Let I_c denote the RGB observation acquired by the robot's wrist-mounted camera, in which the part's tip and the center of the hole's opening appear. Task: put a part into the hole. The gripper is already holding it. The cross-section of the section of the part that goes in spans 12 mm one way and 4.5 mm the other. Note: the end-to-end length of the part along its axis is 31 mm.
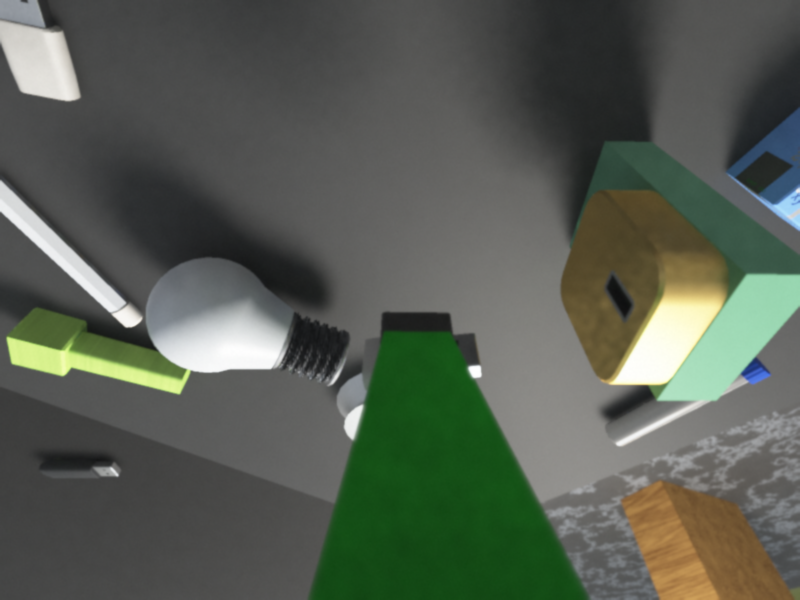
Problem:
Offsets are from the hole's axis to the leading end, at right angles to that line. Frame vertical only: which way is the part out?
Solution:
Toward the bottom
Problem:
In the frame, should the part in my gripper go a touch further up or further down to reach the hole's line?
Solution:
up
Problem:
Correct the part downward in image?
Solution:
No
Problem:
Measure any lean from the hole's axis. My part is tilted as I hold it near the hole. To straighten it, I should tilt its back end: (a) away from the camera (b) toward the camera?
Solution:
b
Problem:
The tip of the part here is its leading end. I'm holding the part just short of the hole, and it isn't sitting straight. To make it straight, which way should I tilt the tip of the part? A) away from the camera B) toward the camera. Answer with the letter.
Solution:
A
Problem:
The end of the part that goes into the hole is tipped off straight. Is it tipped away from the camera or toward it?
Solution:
toward
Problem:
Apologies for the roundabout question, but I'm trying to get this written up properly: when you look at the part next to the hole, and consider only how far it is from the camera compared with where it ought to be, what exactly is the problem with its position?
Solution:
It's too far from the camera
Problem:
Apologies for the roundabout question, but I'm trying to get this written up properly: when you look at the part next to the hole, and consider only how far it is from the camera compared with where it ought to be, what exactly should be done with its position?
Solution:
Move it closer to the camera
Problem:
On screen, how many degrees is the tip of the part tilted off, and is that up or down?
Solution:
6°, up
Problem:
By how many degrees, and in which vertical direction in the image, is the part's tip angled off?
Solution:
6° up
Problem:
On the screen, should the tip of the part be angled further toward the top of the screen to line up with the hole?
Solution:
No
